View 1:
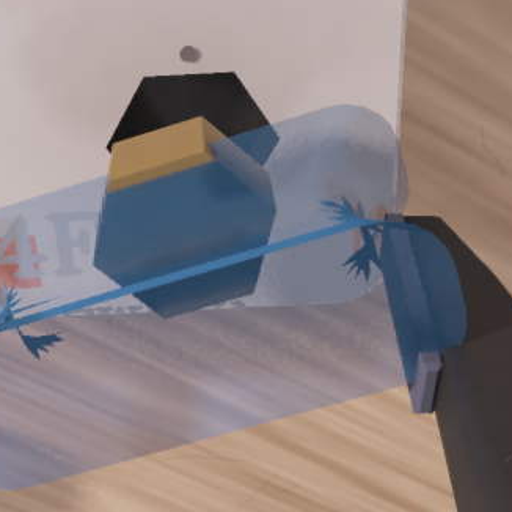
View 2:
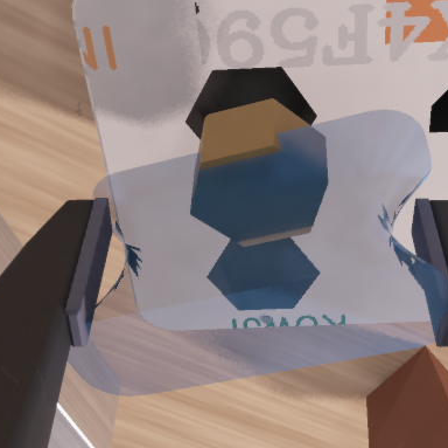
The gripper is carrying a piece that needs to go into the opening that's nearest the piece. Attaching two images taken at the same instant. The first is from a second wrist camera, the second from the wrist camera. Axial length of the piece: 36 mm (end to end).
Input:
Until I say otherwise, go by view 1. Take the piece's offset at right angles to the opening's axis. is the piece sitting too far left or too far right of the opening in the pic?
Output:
too far left
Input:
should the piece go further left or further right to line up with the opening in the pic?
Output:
further right
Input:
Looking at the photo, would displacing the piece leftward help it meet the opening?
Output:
No
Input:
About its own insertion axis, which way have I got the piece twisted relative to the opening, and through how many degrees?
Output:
Counterclockwise, through 15 degrees.
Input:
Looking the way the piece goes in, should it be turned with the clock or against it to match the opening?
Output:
With it
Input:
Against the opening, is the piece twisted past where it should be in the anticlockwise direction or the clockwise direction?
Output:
anticlockwise
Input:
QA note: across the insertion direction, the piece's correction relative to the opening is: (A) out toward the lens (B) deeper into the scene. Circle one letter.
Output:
A
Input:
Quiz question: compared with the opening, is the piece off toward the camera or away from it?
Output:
Away from it
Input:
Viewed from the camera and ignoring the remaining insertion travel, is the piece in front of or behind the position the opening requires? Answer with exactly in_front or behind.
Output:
behind
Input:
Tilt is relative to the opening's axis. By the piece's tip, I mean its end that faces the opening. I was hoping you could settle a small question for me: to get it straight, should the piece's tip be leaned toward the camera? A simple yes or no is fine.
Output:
Yes
